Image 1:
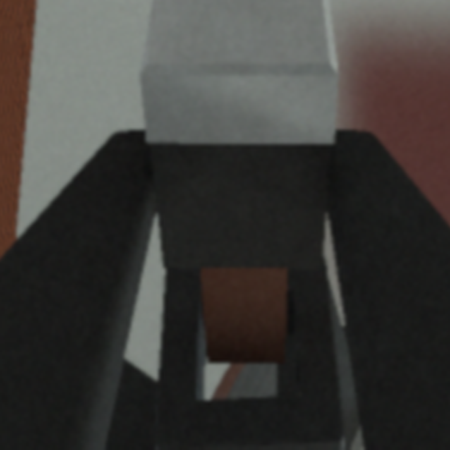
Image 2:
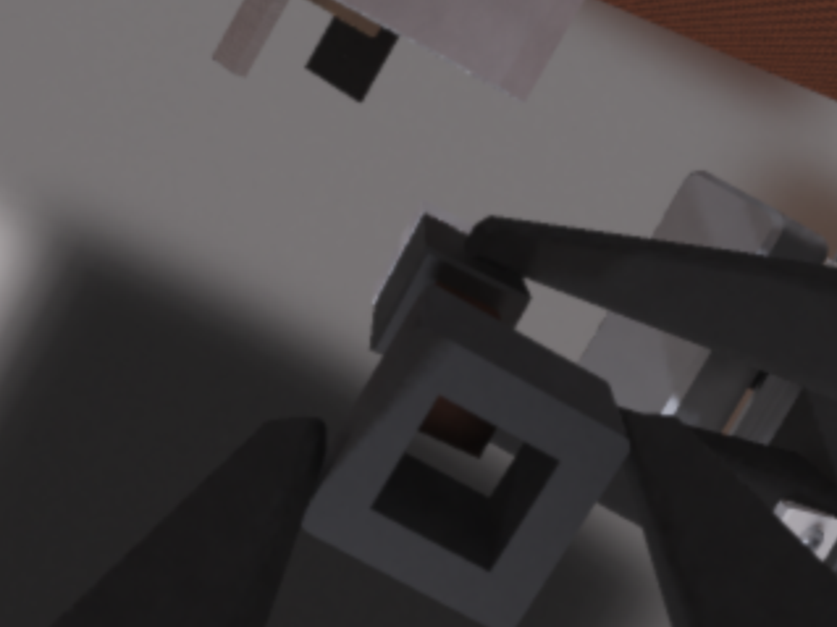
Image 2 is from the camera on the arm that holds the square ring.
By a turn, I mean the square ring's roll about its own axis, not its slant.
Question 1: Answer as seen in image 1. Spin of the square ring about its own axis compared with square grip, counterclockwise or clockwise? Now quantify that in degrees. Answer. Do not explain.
counterclockwise, 31°
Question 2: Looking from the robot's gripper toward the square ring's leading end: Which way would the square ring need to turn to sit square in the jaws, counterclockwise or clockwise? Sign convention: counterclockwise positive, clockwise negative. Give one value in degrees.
31
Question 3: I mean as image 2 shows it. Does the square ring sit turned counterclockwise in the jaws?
no
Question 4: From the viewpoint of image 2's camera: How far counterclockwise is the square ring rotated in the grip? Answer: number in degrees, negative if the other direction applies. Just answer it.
-31
